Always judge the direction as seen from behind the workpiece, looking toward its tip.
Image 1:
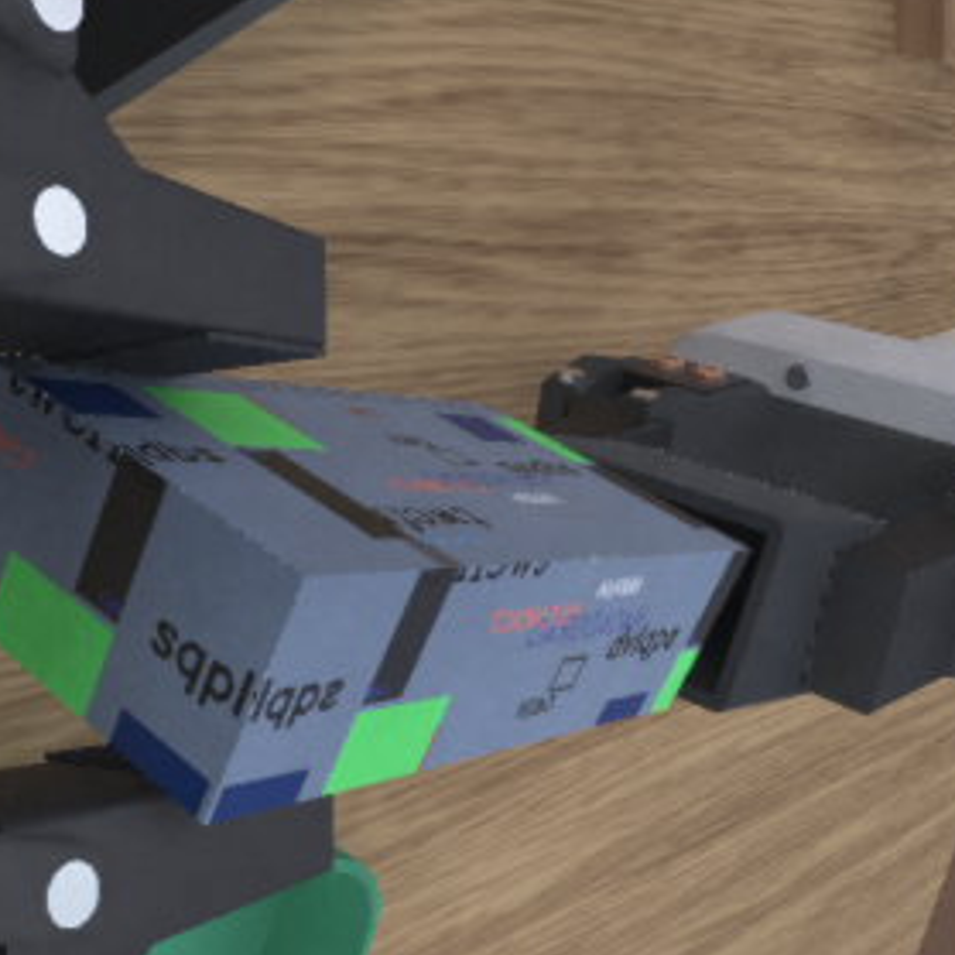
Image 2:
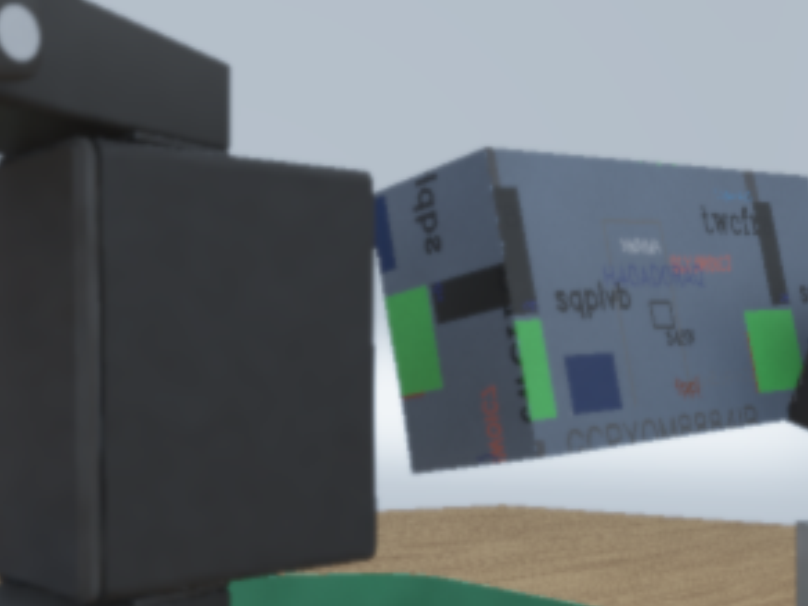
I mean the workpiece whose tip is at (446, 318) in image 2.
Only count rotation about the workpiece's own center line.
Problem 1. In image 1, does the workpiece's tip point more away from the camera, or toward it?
away

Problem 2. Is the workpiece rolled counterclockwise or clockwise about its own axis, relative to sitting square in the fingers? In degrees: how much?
clockwise, 29 degrees
